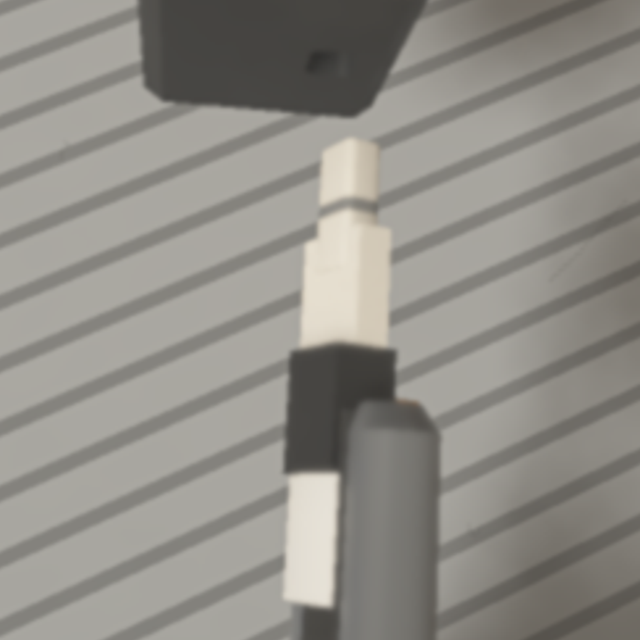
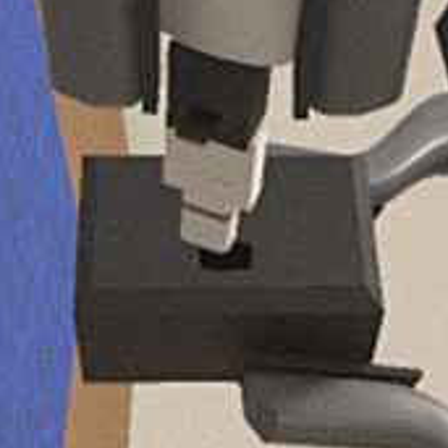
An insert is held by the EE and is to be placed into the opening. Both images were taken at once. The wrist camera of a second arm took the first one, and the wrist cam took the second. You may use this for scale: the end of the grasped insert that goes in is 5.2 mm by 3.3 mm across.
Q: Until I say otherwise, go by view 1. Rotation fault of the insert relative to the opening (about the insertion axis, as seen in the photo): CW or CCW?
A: CW
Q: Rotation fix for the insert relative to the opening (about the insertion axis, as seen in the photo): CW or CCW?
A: CCW
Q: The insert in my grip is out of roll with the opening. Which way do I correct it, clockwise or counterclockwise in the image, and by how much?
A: Counterclockwise, by 23°.
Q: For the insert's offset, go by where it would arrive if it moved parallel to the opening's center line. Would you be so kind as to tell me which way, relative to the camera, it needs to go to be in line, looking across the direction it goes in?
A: Toward the camera
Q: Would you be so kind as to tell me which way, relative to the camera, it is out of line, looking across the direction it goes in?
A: Away from the camera
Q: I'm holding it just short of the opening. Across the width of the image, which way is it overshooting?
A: To the right.
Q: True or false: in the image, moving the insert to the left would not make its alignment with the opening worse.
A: True
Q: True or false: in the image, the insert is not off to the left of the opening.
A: True
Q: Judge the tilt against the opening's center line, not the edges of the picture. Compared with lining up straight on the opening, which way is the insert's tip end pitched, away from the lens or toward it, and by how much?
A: Away from the lens, 2°
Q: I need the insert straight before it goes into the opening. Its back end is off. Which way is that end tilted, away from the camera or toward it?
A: Toward the camera.
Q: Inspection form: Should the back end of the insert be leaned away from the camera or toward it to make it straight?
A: The back end should be leaned 2° away from the camera.
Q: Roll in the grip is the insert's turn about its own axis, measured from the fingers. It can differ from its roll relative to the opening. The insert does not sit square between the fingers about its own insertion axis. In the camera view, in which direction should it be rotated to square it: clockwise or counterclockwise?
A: Counterclockwise
